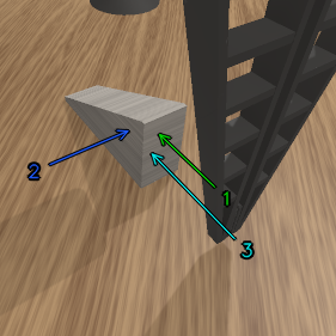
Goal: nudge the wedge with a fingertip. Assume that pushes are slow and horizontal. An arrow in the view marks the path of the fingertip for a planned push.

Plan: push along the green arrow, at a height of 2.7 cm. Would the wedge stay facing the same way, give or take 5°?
Yes.
